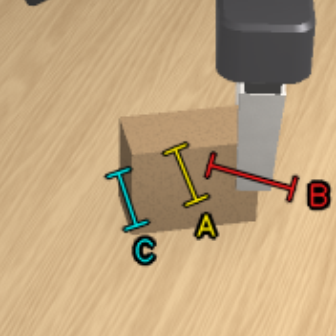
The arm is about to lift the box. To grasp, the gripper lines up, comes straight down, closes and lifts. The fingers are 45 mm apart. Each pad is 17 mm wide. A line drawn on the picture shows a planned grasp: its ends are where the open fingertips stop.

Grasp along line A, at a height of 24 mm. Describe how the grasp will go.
It's held firmly, and lifts cleanly.
